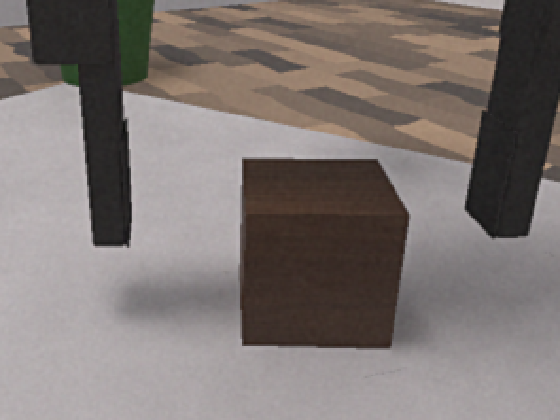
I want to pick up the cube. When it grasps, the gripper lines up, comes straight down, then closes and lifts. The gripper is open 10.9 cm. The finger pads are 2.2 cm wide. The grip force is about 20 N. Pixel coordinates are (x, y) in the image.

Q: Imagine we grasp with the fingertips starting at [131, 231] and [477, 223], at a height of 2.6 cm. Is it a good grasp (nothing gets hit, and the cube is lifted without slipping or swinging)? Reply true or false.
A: true
